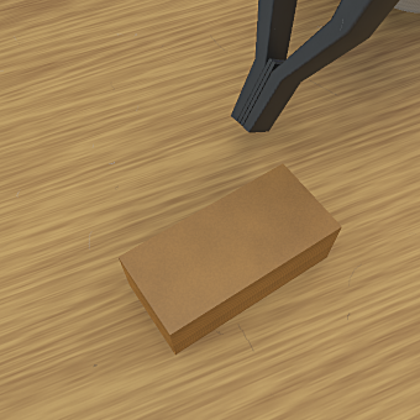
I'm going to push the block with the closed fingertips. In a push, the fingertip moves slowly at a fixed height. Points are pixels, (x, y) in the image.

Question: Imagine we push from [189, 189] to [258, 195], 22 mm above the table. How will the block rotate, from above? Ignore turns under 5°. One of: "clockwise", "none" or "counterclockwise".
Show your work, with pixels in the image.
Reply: In the image, it goes mostly right.
The center of mass is at [230, 257]. Projected to the push's height, it's at [231, 246].
The push's line passes above the center of mass.
Pushing right, above the center of mass, turns it clockwise.
Answer: clockwise
